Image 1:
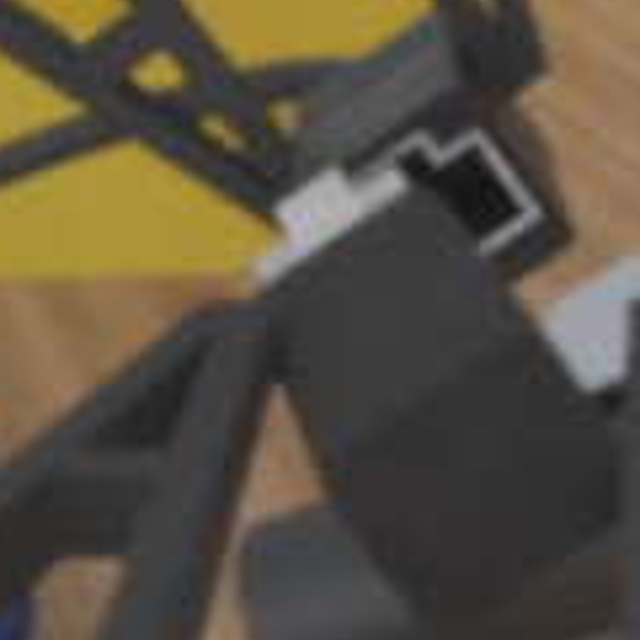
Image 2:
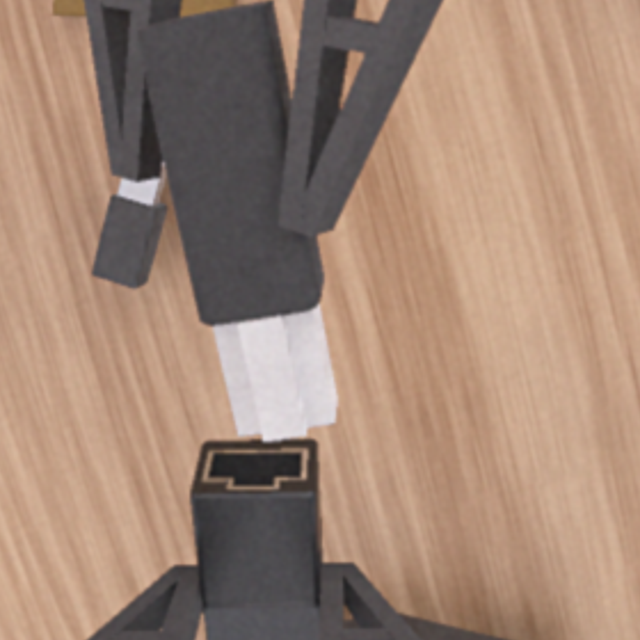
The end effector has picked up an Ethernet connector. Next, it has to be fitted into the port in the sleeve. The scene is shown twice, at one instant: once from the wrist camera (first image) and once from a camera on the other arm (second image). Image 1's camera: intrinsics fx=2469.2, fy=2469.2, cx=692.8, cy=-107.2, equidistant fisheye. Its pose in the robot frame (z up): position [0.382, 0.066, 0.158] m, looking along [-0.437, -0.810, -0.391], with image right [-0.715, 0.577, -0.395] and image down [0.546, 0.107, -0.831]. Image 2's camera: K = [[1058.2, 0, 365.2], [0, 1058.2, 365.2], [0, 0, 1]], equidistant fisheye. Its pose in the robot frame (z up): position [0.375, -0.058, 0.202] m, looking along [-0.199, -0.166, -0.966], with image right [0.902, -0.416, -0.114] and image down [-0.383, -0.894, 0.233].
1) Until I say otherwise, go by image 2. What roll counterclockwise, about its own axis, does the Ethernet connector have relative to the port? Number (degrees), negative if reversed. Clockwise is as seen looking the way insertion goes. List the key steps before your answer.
Across its tip, its midline runs from (242, 425) to (336, 412)
Matched to the port, that would run from (242, 426) to (336, 411)
So it's rolled about 2° clockwise
Answer: -2
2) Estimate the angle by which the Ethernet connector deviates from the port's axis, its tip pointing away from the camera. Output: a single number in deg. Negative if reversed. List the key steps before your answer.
If it were straight, the Ethernet connector would be seen about 64° from end-on
It's seen about 65° from end-on
Its rear end leans 65 - 64 = 1° away from the camera, so its tip points towards the camera
Answer: -1
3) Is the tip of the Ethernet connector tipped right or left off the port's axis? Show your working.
Tip at (289, 418)
30 mm back along its center line: (238, 177)
If it were straight, that would be at (277, 173)
The difference has a component of 39.1 px left
At about 9.04 px/mm, that's 39.1 / 9.04 = 4.3 mm
Its rear end leans asin(4.3 / 30) = 8° that way, so its tip points right
Answer: Right
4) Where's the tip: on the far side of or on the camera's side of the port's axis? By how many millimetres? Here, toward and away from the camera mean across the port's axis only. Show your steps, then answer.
Image 2: tip at (289, 418), port at (256, 465)
Image 1: tip at (348, 251), port at (435, 221)
Let g be the gap along the axis, d the offset away from image 2's camera, and s the offset to the right in image 2
s ≈ 4.4 mm
In image 2 it looks 5.3 mm out along the axis: 0.88 g + 0.48 d - 0.01 s = 5.3
In image 1 it looks 1.1 mm out along the axis: 0.31 g + 0.81 d + 0.49 s = 1.1
Solving: g = 8.6 mm, d = -4.6 mm
Answer: Camera's side, 4.6 mm
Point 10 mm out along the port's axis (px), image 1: (442, 266)
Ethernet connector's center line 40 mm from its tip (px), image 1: (454, 432)
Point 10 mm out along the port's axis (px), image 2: (251, 394)
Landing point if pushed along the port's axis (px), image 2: (292, 480)
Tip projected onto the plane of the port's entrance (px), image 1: (346, 213)
